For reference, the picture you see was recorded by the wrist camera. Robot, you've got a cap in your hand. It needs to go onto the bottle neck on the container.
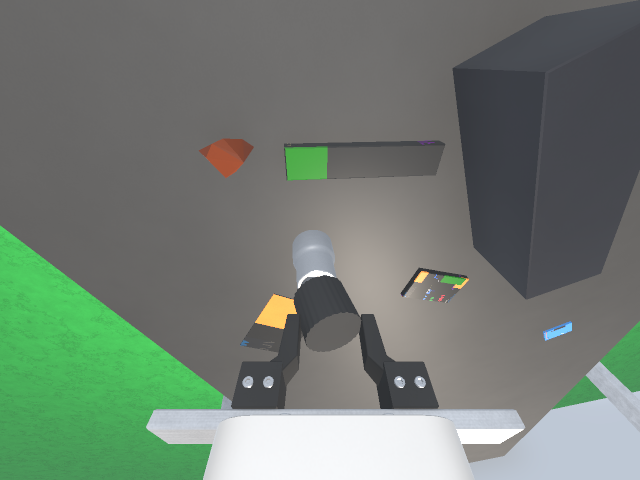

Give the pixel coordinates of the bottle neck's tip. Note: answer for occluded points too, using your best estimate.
(317, 285)
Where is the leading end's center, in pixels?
(318, 295)
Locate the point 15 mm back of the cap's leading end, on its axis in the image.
(326, 314)
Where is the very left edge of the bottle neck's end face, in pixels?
(298, 288)
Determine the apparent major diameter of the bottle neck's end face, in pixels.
39
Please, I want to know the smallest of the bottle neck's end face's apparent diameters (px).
27
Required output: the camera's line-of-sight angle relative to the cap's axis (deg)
50
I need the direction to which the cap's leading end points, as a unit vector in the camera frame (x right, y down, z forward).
[-0.30, -0.54, 0.78]
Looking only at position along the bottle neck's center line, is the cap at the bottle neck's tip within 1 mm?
no
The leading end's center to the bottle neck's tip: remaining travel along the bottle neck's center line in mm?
7.4 mm
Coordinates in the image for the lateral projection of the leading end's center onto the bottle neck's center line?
(318, 295)
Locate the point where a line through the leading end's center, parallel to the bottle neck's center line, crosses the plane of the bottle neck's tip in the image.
(317, 285)
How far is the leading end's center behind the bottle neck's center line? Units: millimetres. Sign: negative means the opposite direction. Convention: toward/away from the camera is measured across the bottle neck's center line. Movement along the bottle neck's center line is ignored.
0.0
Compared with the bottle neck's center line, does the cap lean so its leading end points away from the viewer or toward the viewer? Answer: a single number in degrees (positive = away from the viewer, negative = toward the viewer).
+1
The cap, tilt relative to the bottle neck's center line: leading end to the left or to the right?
left
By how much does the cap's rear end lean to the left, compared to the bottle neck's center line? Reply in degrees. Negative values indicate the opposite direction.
-12
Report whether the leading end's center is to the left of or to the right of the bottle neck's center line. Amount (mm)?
0.0 mm
